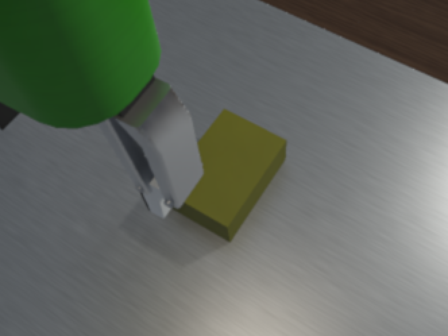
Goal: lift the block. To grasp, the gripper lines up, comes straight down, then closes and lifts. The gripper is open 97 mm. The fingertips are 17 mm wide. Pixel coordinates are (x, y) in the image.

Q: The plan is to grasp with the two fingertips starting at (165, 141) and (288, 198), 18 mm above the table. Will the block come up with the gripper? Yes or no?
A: Yes
